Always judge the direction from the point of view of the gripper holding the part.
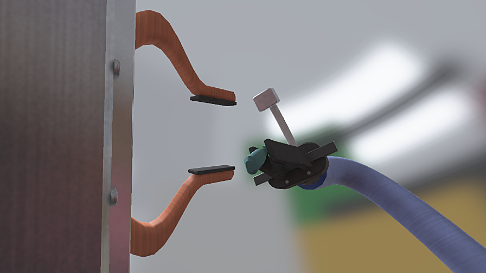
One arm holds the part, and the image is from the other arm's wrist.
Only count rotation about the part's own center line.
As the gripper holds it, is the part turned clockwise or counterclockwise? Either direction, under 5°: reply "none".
Counterclockwise
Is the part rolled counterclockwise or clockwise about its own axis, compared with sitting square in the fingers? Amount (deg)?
Counterclockwise, 10.9°
